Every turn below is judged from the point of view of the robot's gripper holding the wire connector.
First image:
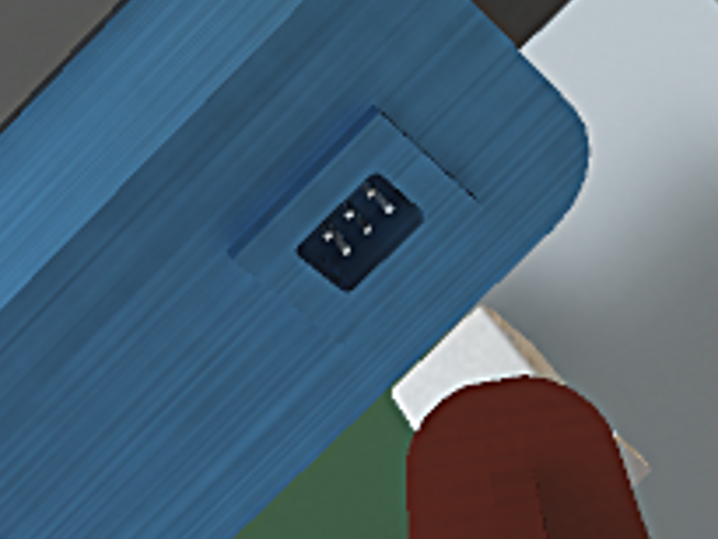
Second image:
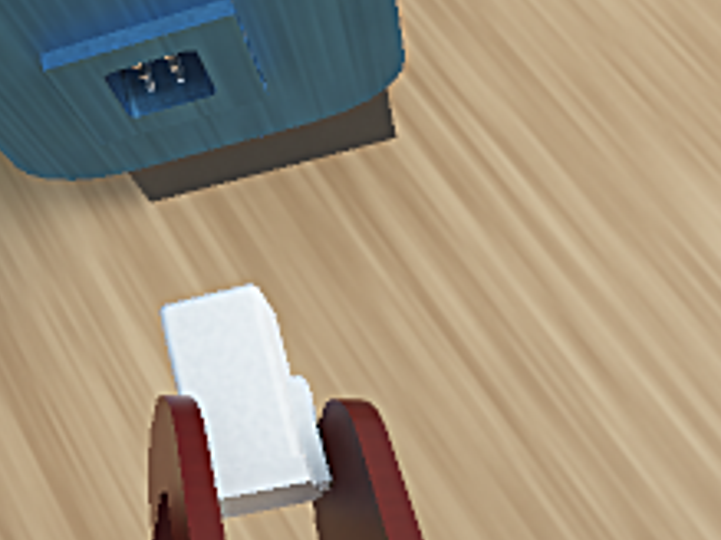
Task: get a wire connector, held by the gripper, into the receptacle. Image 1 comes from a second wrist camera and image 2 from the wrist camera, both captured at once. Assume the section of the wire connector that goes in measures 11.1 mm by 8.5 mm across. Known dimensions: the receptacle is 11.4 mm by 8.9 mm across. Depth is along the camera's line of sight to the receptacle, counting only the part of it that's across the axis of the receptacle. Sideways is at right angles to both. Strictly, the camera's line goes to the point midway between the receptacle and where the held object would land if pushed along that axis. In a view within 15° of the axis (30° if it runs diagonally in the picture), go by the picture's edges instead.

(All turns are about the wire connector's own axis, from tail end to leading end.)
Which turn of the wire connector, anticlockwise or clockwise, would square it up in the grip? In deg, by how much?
22.0° clockwise
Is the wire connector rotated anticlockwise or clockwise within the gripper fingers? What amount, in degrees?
22.0° anticlockwise
